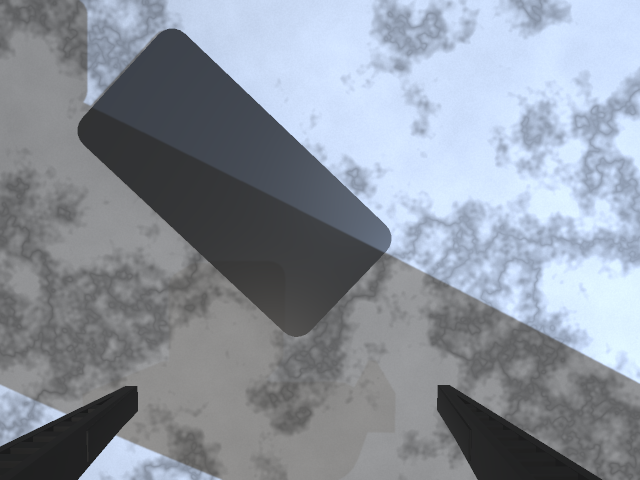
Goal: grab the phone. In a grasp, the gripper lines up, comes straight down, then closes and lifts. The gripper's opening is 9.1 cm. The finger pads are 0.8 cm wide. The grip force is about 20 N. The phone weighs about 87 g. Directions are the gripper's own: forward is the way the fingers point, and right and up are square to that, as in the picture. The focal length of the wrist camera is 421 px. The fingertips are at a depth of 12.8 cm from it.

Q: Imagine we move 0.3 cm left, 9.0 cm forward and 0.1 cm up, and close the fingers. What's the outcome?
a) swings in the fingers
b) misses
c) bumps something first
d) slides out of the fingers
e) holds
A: d
